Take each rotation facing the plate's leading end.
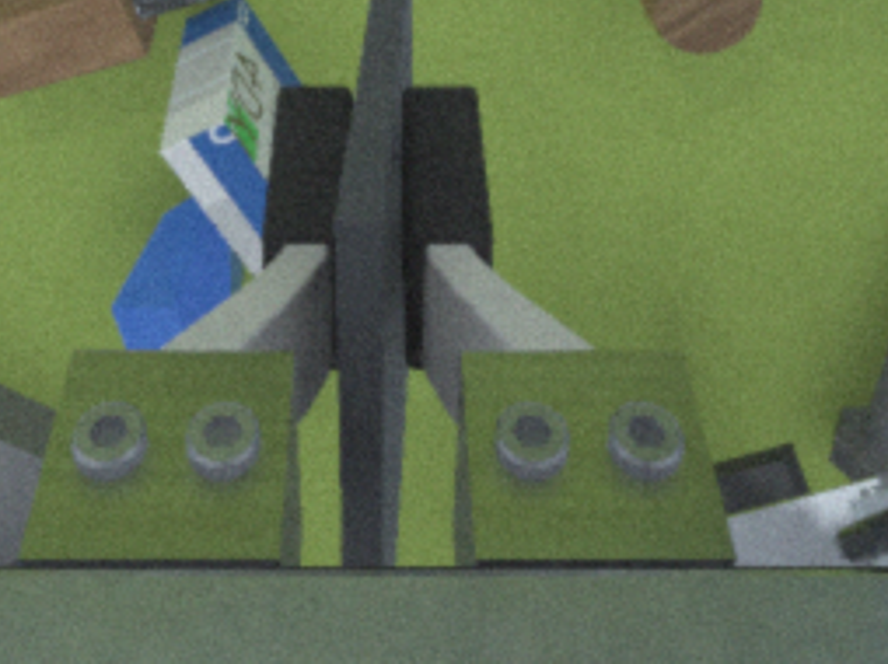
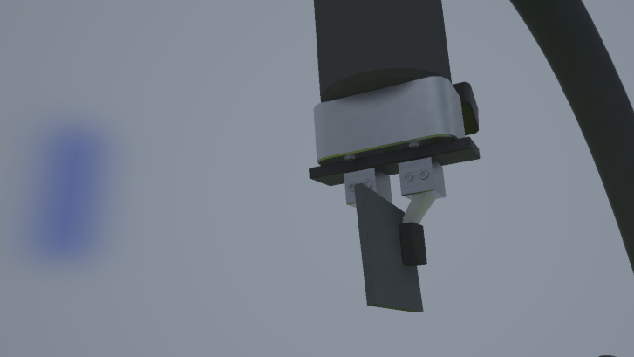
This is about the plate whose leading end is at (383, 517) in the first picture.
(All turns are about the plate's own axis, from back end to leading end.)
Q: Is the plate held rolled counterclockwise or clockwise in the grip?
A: counterclockwise
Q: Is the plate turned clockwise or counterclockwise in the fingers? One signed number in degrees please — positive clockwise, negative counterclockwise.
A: -4.3
